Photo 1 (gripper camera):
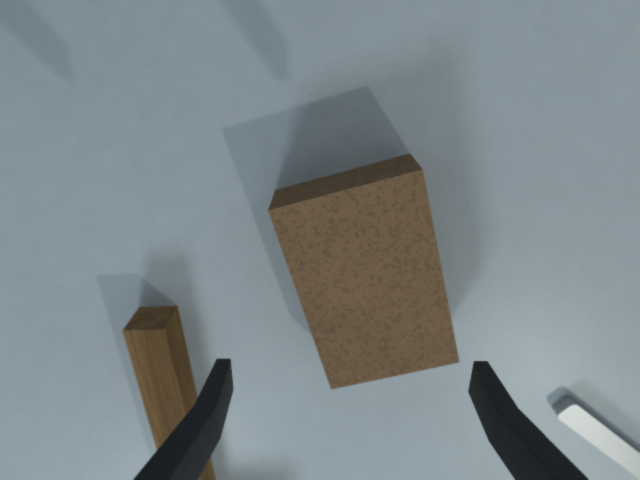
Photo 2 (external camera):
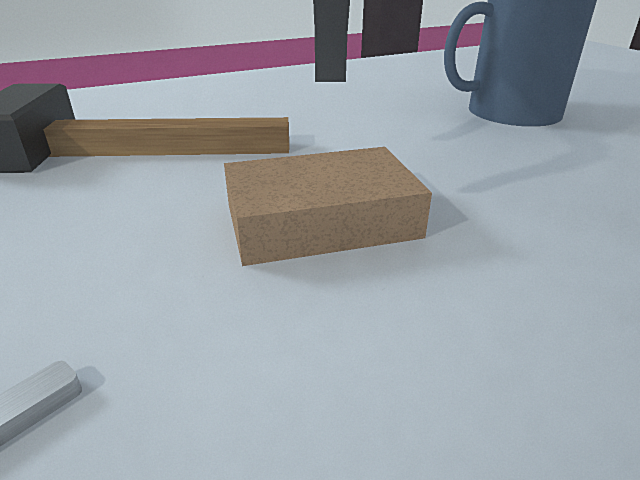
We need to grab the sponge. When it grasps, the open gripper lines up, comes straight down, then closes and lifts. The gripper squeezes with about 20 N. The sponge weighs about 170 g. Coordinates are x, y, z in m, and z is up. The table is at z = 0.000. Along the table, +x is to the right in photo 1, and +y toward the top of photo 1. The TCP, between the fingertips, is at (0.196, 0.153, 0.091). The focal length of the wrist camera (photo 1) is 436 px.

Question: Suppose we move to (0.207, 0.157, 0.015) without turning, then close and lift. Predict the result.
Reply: It's held firmly, and lifts cleanly.

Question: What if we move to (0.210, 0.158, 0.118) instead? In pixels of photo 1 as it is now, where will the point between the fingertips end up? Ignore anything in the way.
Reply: (410, 430)

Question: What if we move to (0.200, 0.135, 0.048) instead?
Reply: (355, 341)

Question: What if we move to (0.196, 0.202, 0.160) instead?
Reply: (387, 441)

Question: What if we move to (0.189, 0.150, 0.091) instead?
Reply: (331, 383)
